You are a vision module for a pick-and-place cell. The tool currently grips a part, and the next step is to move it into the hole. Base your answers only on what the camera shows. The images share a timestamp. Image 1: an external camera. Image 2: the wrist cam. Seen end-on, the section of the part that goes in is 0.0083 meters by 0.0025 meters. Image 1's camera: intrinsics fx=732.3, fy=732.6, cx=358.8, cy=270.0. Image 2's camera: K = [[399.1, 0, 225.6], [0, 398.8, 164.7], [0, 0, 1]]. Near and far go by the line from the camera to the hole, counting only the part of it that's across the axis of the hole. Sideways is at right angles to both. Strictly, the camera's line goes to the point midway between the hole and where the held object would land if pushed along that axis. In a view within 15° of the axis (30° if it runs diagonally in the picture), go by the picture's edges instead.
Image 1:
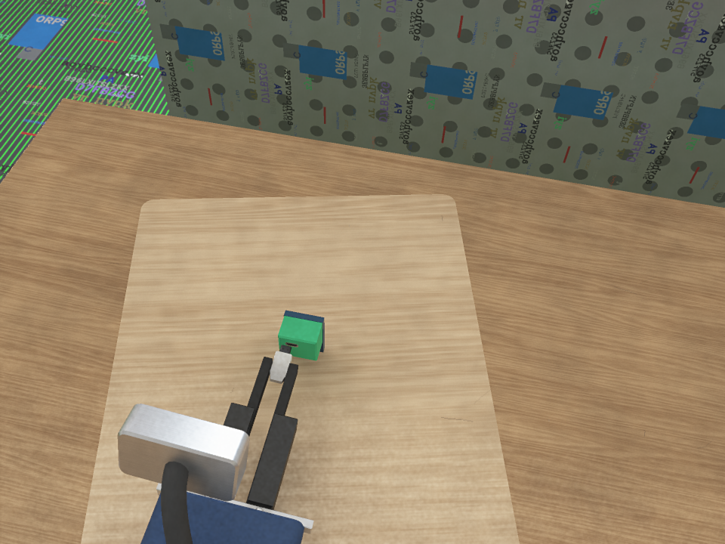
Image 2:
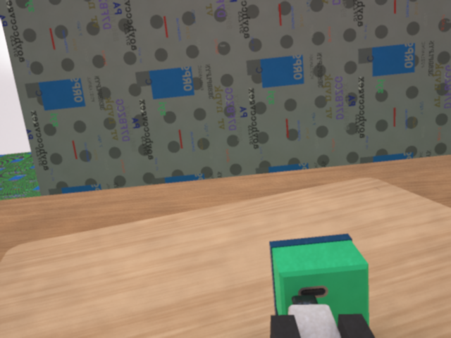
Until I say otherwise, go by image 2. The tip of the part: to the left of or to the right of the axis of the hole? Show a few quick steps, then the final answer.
Tip at x=303, y=298, hole at x=313, y=292
Gap along the axis ≈ 1.8 mm
Pushed straight in, it lands at x=302, y=294
Its miss has a component of 10.8 px left
Scale that way ≈ 2.95 px/mm
Offset = 10.8 / 2.95 = 3.7 mm
Answer: left
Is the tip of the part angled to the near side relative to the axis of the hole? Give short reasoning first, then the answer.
Tip at x=303, y=298
10 mm back along its center line: x=310, y=318
If it were straight, that would be at x=310, y=316
The difference has a component of 2.4 px to the far side
At about 2.78 px/mm, that's 2.4 / 2.78 = 0.9 mm
Its back end leans asin(0.9 / 10) = 5° that way, so its tip points to the near side
Answer: yes
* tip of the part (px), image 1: x=286, y=346
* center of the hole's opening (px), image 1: x=291, y=344
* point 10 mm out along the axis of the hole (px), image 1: x=288, y=355
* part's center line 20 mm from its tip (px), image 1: x=279, y=369
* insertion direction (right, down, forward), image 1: [0.20, -0.76, 0.62]
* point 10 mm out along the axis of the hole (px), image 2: x=320, y=310
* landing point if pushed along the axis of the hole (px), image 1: x=287, y=344
